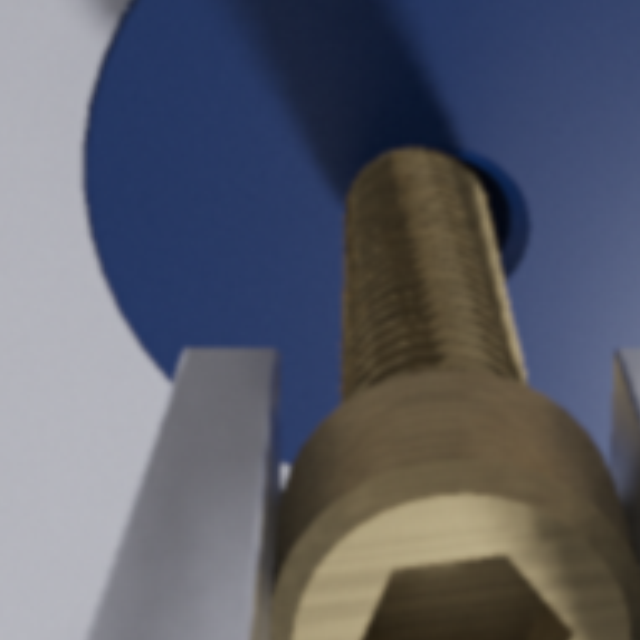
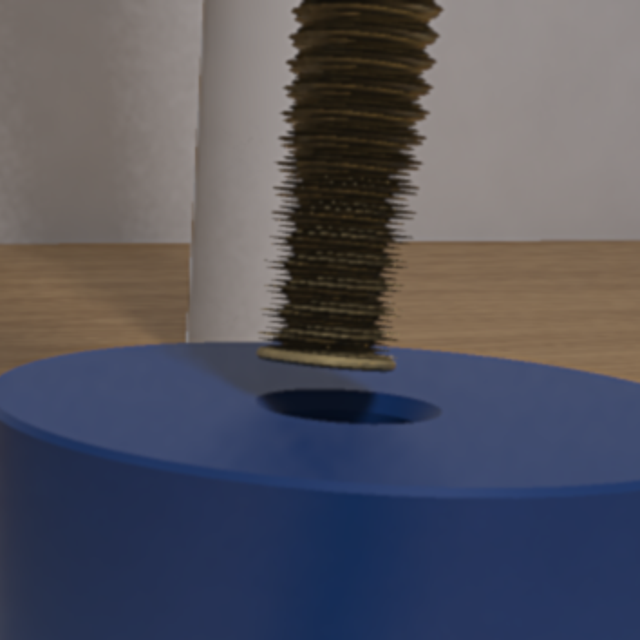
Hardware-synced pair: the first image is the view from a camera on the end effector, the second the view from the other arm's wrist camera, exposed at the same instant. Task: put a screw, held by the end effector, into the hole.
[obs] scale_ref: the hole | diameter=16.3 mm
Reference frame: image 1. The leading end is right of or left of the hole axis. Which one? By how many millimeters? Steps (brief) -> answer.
Leading end at x=414, y=213, hole at x=440, y=227
Gap along the axis ≈ 3.6 mm
Pushed straight in, it lands at x=413, y=198
Its miss has a component of 26.0 px left
Scale that way ≈ 8.88 px/mm
Offset = 26.0 / 8.88 = 2.9 mm
Answer: Left, 2.9 mm
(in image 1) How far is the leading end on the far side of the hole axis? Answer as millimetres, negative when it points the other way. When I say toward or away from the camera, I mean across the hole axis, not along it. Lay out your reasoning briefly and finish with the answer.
Image 1: leading end at x=414, y=213, hole at x=440, y=227
Image 2: leading end at x=325, y=364, hole at x=347, y=405
Let g be the gap along the axis, d the offset away from image 1's camera, and s the offset to the right in image 1
s ≈ -2.9 mm
In image 1 it looks -1.7 mm out along the axis: 0.45 g + 0.89 d + 0.02 s = -1.7
In image 2 it looks 4.3 mm out along the axis: 0.98 g - 0.18 d = 4.3
Solving: g = 3.7 mm, d = -3.7 mm
Answer: -3.7
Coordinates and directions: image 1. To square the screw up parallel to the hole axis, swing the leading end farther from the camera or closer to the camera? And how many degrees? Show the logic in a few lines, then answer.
Leading end at x=414, y=213
50 mm back along its center line: x=437, y=426
If it were straight, that would be at x=416, y=486
The difference has a component of 57.0 px closer to the camera
At about 10.44 px/mm, that's 57.0 / 10.44 = 5.5 mm
Its tail end leans asin(5.5 / 50) = 6° that way, so its leading end points farther from the camera
Answer: Closer, 6°
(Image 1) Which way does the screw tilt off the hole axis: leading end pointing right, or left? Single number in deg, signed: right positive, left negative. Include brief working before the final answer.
Leading end at x=414, y=213
50 mm back along its center line: x=437, y=426
If it were straight, that would be at x=416, y=486
The difference has a component of 22.6 px right
At about 12.26 px/mm, that's 22.6 / 12.26 = 1.8 mm
Its tail end leans asin(1.8 / 50) = 2° that way, so its leading end points left
Answer: -2
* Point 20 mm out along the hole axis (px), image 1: x=444, y=317
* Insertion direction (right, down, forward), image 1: [0.03, -0.34, 0.94]
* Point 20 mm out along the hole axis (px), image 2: x=363, y=214
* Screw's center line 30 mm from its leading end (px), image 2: x=359, y=77
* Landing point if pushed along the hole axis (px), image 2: x=322, y=397
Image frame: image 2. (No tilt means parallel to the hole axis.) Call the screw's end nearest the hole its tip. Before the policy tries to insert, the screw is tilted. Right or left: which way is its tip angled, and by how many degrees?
Left, 2 degrees
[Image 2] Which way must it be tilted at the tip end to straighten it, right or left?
right
